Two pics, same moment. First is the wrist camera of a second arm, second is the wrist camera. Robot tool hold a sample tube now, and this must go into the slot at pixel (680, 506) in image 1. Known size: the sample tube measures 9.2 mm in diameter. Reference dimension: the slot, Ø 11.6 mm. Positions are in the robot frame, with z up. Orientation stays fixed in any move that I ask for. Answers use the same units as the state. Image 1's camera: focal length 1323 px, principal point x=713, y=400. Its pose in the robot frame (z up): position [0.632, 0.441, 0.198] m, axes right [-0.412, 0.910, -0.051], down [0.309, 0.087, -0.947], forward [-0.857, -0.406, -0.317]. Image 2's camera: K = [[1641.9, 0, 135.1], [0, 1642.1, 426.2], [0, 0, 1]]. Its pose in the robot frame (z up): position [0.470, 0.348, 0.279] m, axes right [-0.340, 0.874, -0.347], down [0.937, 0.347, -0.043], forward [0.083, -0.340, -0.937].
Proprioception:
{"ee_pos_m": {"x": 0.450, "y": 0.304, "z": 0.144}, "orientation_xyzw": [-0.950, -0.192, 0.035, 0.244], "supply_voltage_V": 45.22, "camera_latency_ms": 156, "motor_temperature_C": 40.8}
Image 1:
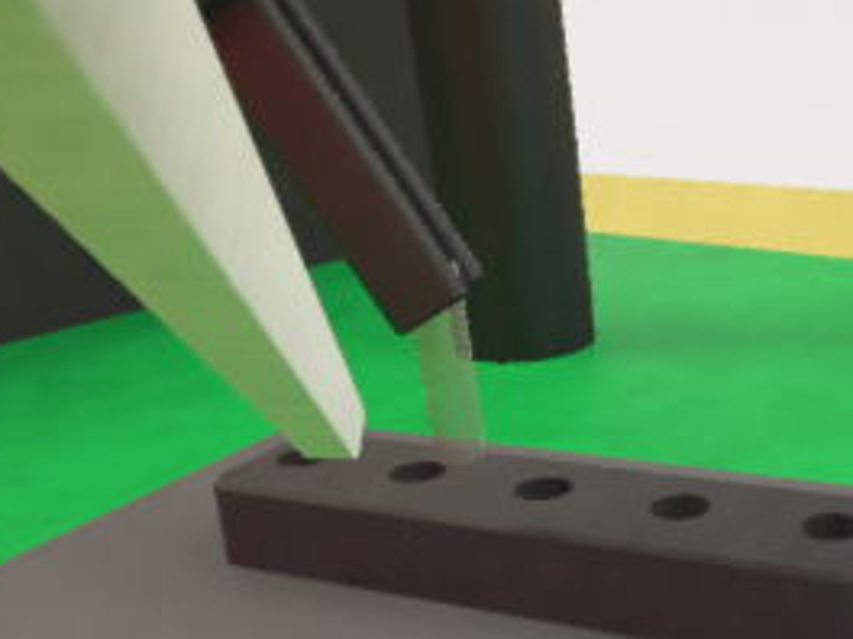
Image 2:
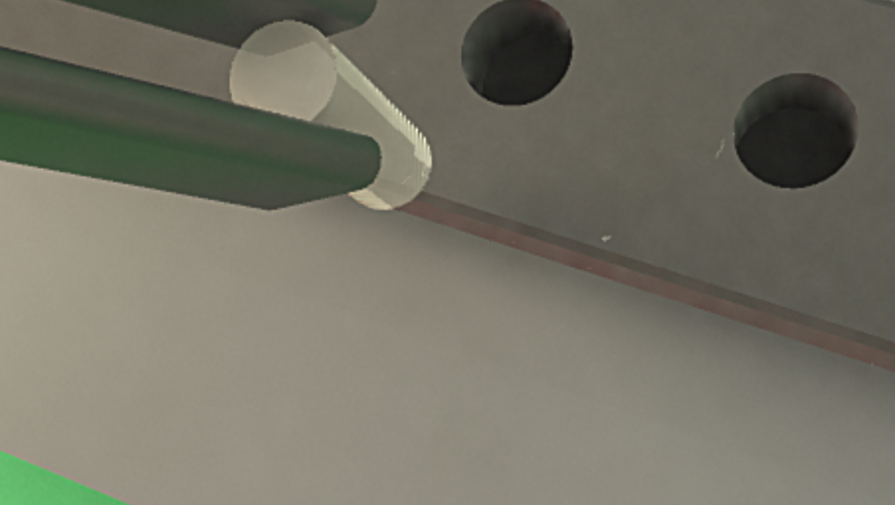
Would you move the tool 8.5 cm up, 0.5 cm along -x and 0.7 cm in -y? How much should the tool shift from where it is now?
{"x": -0.005, "y": -0.007, "z": 0.085}
